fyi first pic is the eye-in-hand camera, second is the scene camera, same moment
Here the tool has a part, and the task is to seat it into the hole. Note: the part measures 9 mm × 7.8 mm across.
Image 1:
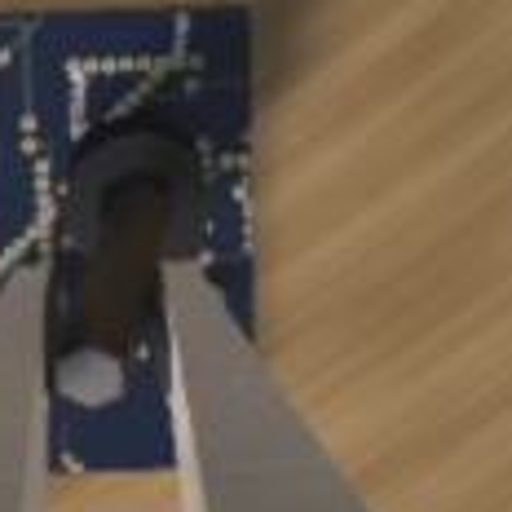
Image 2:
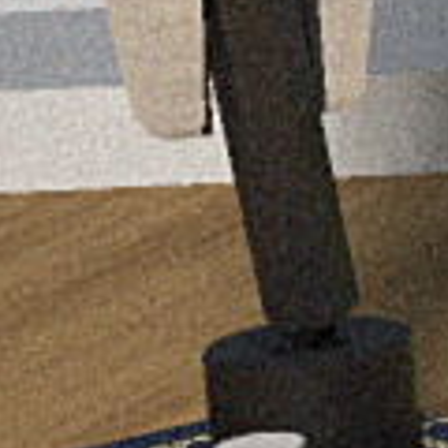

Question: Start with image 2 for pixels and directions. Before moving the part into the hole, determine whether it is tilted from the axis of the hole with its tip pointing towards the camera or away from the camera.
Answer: Away

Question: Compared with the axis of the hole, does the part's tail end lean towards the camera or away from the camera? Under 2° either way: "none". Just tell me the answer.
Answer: Towards

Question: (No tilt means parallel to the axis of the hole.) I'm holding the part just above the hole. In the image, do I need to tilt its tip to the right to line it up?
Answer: No

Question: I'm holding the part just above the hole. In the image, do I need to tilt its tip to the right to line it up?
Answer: No

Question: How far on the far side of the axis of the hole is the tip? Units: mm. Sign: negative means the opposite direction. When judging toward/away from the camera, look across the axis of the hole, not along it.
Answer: 0.3
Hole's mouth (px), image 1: [138, 206]
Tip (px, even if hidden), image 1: [145, 212]
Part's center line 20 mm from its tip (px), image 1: [120, 287]
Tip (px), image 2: [314, 315]
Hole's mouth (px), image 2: [307, 339]
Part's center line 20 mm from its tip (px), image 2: [272, 126]
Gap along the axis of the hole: 2.2 mm
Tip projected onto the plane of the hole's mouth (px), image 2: [316, 337]
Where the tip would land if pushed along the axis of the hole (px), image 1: [144, 207]
